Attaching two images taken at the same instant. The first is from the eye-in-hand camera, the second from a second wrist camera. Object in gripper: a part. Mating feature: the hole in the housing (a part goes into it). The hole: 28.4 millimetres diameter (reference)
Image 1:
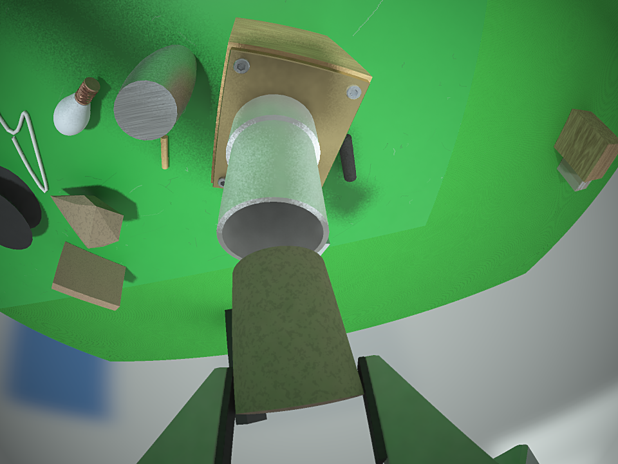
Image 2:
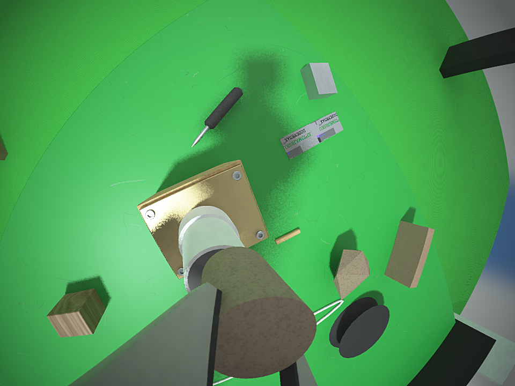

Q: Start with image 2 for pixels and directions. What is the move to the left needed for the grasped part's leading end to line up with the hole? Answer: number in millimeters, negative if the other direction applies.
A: 5.5
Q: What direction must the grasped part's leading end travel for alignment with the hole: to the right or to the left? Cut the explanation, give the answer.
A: Left
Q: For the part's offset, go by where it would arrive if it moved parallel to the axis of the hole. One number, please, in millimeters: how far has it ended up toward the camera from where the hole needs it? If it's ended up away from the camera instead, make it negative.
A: +3.4 mm
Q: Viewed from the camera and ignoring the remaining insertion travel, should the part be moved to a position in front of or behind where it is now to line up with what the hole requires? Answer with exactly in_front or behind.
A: behind
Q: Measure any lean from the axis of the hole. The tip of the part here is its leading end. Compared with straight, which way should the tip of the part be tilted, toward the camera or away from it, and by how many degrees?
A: Toward the camera, 5°
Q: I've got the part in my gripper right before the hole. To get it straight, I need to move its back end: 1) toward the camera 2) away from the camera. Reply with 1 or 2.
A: 2
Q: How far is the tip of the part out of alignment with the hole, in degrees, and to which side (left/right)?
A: 2 degrees, right
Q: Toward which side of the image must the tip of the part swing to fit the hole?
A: Left
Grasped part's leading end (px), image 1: [279, 273]
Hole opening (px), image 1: [272, 237]
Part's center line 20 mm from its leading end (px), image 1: [289, 341]
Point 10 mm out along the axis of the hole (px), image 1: [273, 268]
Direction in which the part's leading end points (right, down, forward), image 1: [-0.17, -0.78, 0.60]
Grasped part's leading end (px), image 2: [235, 277]
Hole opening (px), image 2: [221, 278]
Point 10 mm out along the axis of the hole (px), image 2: [226, 292]
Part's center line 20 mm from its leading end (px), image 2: [247, 307]
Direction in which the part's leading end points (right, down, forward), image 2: [-0.25, -0.14, 0.96]
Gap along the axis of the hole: 7.9 mm
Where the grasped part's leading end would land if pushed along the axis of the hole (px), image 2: [231, 268]
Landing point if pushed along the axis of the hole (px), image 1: [278, 250]
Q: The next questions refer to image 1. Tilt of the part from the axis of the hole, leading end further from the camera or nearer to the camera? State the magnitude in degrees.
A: 1 degree further
